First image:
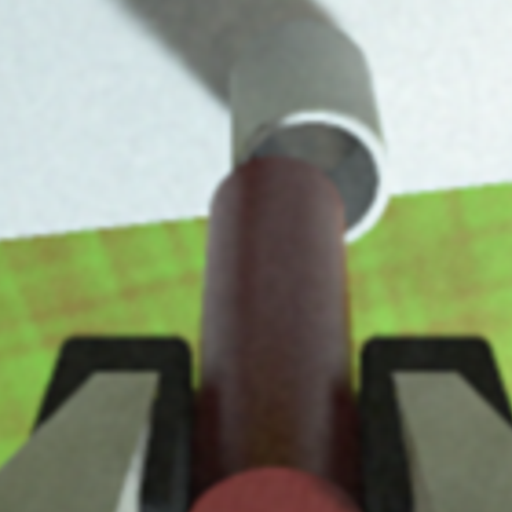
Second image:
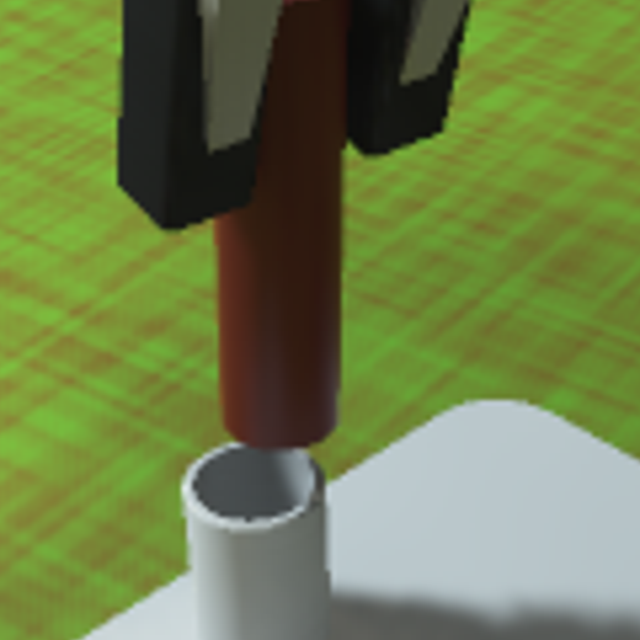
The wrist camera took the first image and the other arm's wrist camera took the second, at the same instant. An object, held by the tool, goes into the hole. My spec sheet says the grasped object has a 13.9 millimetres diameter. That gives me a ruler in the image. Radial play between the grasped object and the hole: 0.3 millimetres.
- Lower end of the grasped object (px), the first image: [276, 217]
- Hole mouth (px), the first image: [311, 183]
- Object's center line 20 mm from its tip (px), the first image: [276, 316]
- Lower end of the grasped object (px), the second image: [280, 414]
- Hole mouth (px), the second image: [253, 481]
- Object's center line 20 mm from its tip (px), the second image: [279, 268]
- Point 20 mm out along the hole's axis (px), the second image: [243, 342]
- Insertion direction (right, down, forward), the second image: [0.03, 0.76, 0.65]
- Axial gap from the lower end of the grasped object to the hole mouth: 8.3 mm
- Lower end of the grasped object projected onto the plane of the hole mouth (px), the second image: [283, 470]
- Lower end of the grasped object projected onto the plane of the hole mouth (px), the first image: [273, 179]
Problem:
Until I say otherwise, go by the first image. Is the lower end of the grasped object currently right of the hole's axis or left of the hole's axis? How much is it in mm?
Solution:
4.0 mm left
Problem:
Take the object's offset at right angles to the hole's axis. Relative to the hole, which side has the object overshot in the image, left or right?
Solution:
Left
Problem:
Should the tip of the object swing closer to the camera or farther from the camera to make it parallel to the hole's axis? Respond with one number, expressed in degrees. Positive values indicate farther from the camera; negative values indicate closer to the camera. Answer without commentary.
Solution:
-2
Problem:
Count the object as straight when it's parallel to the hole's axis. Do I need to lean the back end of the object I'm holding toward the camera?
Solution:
No.
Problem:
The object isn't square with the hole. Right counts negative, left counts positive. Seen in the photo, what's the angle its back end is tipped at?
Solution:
2°
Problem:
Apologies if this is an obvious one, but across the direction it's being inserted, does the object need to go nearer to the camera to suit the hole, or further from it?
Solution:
further
